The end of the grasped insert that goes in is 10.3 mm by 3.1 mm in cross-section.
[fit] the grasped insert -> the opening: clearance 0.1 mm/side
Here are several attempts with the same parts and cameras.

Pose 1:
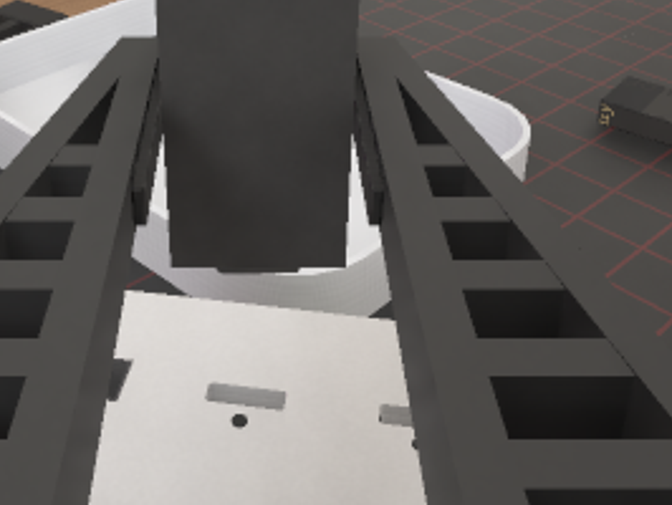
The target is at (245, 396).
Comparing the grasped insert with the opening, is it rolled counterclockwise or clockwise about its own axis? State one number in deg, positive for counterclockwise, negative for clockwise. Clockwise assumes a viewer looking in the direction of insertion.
+10
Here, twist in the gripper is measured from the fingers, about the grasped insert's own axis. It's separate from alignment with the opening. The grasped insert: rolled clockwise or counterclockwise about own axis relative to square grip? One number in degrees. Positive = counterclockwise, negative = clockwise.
0

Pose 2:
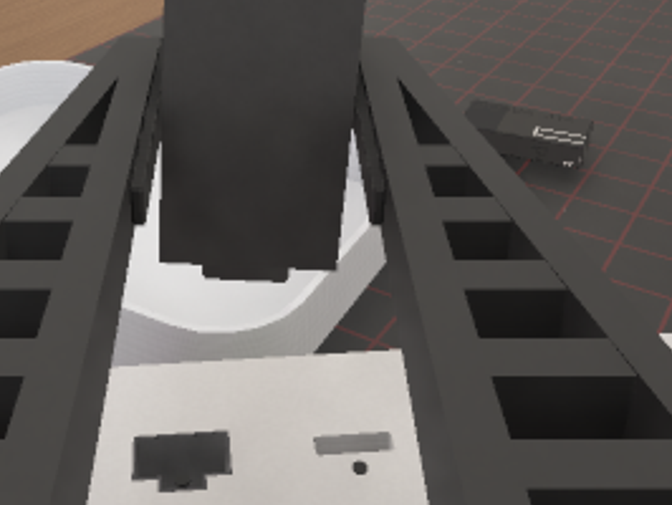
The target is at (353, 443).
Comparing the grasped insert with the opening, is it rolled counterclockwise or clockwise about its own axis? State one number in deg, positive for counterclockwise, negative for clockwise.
-5
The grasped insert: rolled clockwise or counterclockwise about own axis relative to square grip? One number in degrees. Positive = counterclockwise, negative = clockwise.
0

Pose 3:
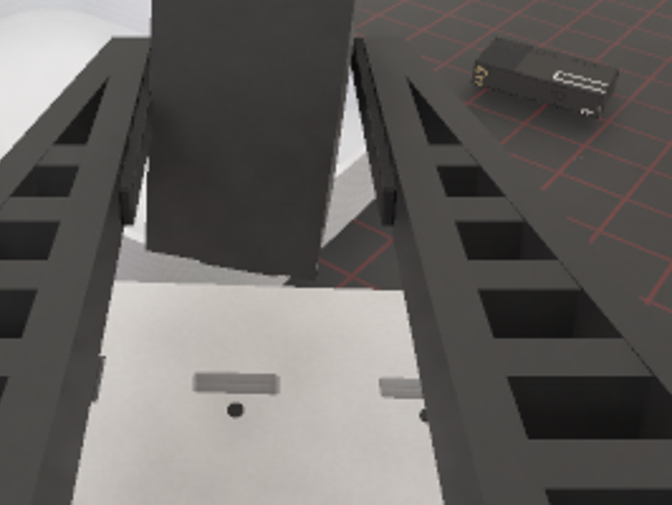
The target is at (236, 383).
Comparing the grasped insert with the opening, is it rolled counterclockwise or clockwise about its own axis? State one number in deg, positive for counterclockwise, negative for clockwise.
-10
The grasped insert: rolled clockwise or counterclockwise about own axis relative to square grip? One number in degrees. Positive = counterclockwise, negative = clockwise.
-10

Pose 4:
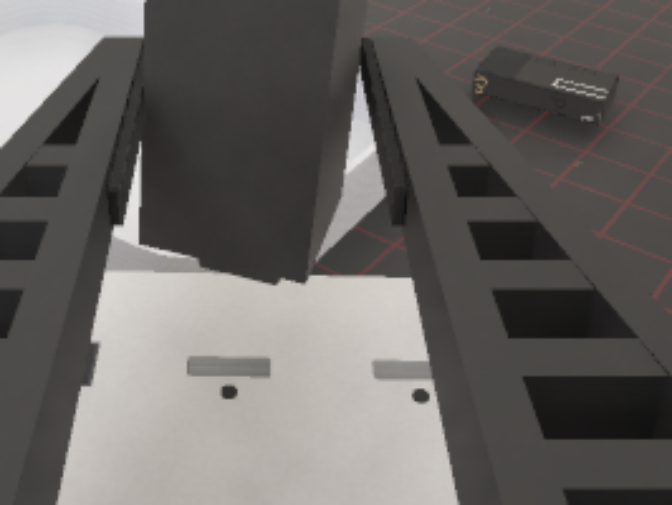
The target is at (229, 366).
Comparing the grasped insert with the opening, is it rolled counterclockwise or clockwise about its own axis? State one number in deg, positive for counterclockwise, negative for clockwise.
-16
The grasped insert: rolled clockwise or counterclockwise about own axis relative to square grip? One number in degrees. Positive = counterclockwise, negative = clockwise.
-16

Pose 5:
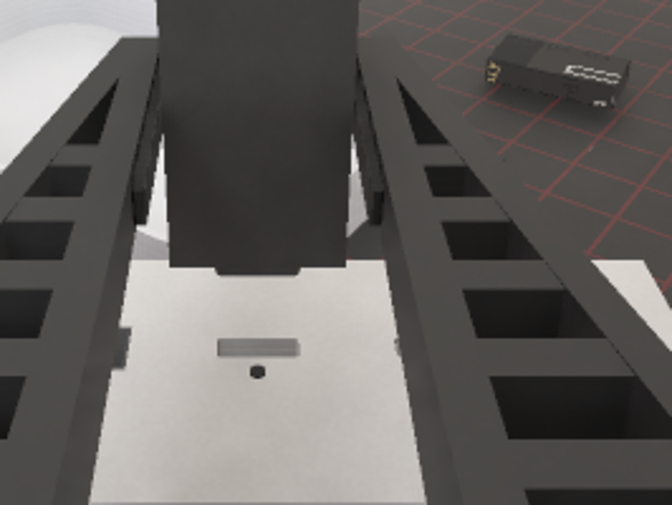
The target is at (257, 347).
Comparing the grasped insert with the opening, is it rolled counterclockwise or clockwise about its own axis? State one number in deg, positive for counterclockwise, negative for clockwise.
0
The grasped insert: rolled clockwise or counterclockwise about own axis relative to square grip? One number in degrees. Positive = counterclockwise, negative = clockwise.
0

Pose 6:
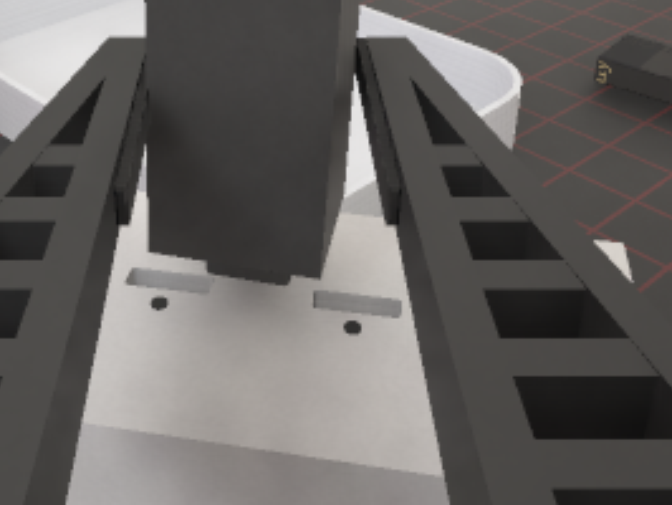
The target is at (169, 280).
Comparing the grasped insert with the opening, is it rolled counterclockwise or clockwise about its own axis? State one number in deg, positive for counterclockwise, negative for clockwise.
-2
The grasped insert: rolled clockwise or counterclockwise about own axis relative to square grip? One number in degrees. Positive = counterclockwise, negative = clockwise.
-12
